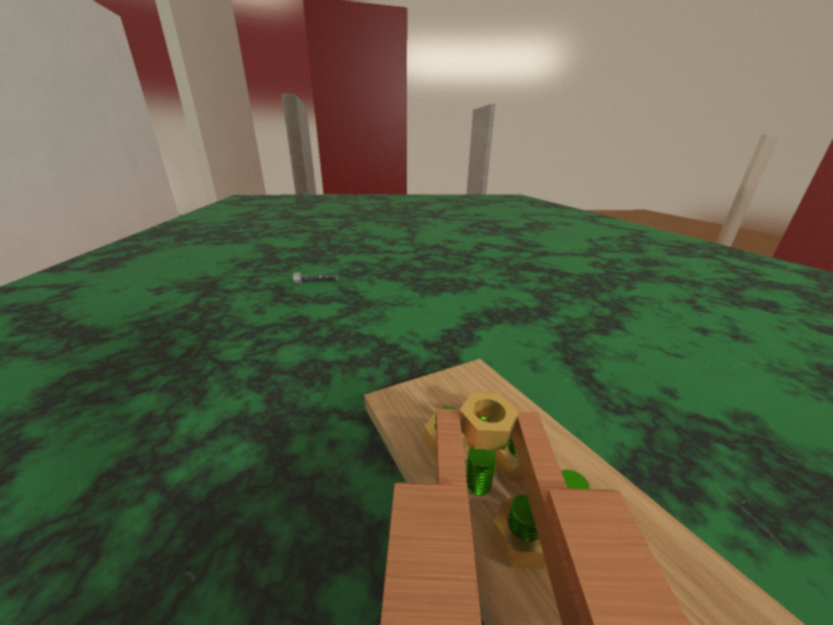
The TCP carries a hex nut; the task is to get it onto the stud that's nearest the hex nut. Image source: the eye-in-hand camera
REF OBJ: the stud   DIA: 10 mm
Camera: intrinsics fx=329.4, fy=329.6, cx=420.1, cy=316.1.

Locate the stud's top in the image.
(482, 454)
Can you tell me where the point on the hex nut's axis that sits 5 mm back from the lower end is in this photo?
(487, 418)
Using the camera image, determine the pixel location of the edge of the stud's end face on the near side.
(480, 465)
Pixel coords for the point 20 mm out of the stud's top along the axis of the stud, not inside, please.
(488, 409)
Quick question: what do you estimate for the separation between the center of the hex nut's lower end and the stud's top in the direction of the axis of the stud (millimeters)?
11.6 mm
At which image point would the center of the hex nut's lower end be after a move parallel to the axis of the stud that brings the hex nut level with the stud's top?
(482, 454)
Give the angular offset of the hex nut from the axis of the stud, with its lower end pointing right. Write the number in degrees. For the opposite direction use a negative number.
-1
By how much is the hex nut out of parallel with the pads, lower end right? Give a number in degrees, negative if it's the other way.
0
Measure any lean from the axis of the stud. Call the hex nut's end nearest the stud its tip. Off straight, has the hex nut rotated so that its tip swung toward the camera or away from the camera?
Away from the camera
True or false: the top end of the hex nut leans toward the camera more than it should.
True
